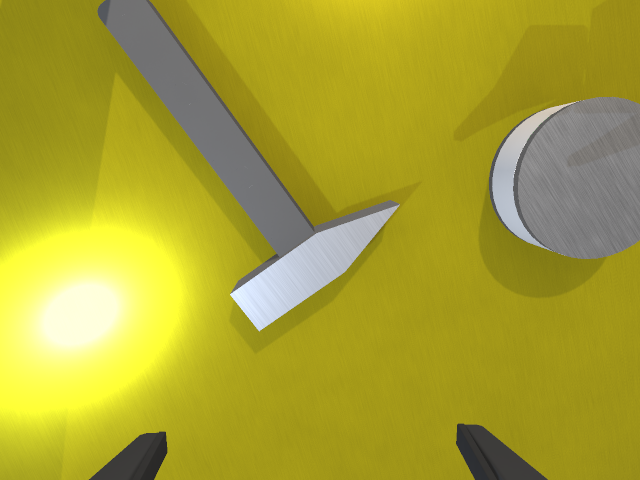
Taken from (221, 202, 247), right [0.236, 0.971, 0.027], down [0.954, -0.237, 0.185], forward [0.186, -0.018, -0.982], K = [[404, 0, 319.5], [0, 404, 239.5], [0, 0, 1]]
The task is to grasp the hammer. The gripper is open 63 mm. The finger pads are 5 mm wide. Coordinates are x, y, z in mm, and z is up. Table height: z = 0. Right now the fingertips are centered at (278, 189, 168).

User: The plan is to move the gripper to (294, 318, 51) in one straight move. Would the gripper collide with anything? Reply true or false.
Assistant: false

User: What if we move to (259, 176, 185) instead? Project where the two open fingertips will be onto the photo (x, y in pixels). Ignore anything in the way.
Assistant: (25, 427) and (401, 417)

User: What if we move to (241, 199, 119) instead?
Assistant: (214, 229) and (411, 226)

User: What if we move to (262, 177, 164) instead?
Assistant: (101, 377) and (386, 370)

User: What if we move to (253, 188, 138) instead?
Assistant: (175, 291) and (401, 287)

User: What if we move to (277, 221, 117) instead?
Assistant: (309, 315) and (494, 311)

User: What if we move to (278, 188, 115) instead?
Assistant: (217, 338) and (399, 334)

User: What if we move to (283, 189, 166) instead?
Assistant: (178, 454) and (456, 446)
